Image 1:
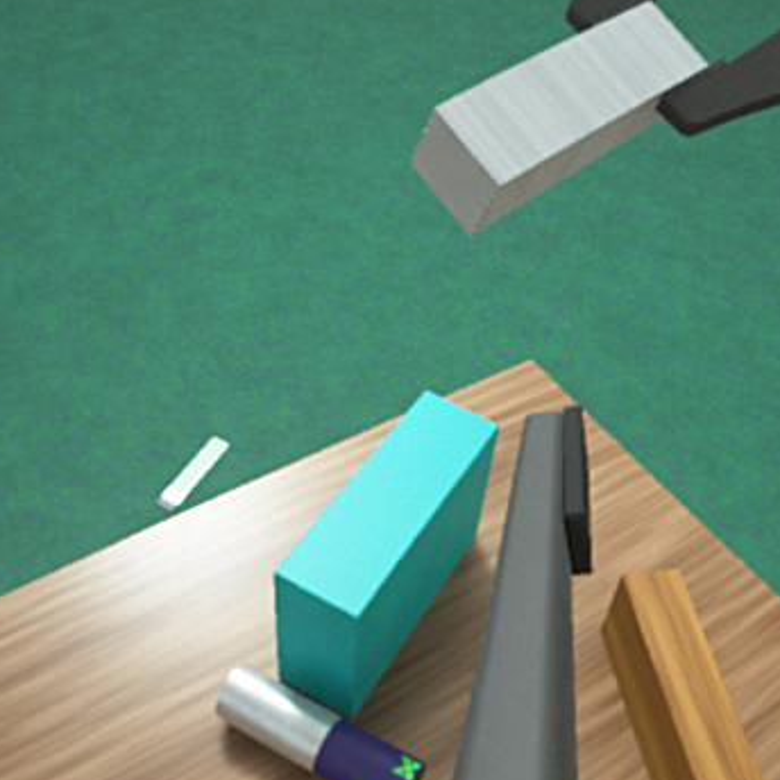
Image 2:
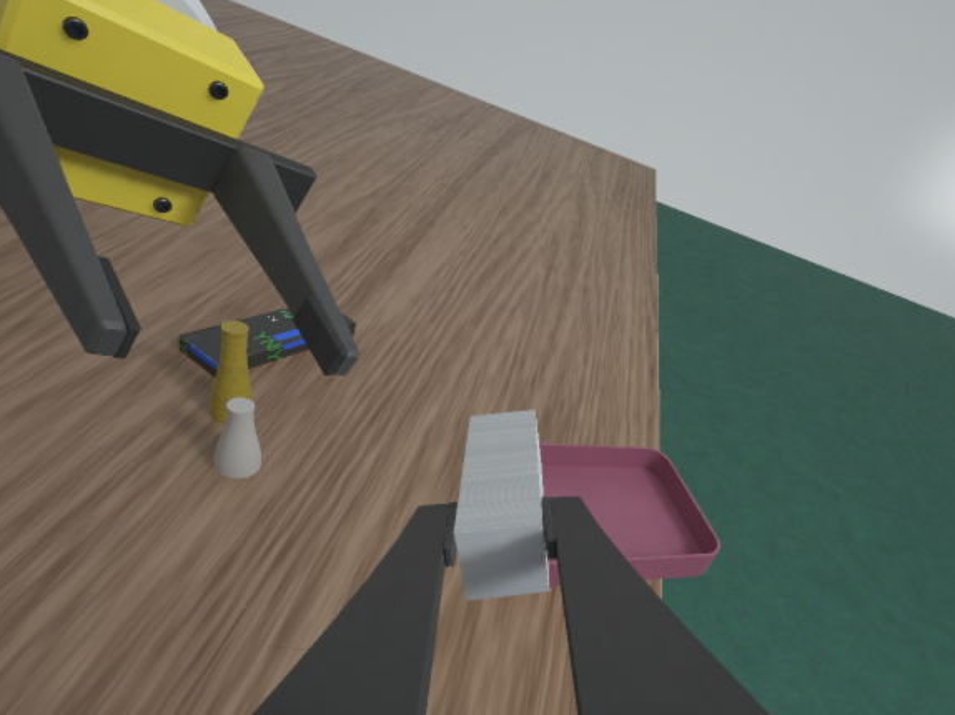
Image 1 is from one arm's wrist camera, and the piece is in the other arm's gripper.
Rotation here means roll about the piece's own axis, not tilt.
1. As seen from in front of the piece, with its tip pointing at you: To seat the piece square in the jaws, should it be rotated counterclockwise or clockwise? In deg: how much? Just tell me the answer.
Counterclockwise, 4 degrees
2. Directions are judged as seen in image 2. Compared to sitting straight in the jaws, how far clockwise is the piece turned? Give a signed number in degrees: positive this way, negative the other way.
-4
